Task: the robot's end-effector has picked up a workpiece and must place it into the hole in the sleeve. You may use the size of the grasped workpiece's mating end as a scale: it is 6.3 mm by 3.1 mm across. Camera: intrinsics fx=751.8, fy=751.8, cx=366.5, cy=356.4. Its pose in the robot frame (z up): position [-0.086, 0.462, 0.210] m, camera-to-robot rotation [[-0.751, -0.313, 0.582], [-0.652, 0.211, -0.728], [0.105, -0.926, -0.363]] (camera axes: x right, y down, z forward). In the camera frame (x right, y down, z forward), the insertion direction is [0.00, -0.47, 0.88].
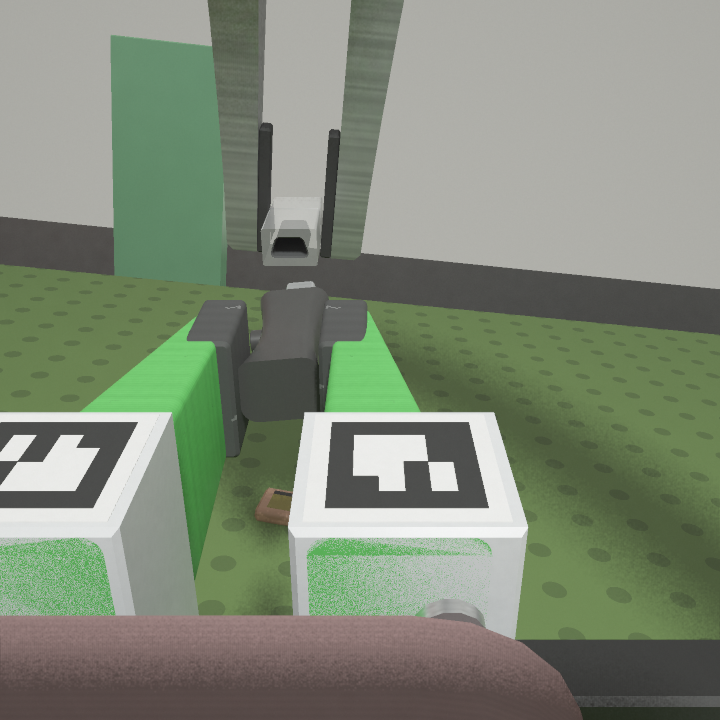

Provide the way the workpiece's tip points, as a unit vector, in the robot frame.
[0.67, -0.74, 0.06]
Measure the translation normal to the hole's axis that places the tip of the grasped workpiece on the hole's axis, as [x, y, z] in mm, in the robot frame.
[2.9, 2.7, 0.9]
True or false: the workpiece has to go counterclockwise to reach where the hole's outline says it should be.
False.
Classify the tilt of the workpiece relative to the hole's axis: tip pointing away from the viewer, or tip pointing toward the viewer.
away
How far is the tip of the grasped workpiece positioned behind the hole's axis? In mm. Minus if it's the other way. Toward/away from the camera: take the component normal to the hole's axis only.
0.3
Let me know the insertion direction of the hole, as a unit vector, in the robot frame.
[0.66, -0.74, 0.11]
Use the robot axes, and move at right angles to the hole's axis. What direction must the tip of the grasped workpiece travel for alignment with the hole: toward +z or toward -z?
+z
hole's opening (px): [289, 247]
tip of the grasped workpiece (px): [301, 289]
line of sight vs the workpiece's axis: 20.3°
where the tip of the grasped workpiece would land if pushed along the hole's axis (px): [308, 253]
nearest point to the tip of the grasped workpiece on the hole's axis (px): [279, 283]
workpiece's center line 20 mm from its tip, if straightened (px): [291, 338]
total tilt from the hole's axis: 2.9°
